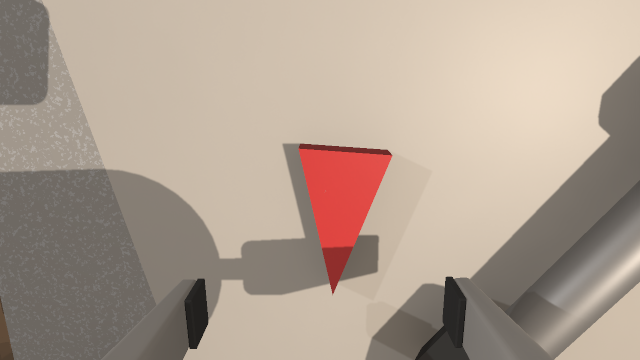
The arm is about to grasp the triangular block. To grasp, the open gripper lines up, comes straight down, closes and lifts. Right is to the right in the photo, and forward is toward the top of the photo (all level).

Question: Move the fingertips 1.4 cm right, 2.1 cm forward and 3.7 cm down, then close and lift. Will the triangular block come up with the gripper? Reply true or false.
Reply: true
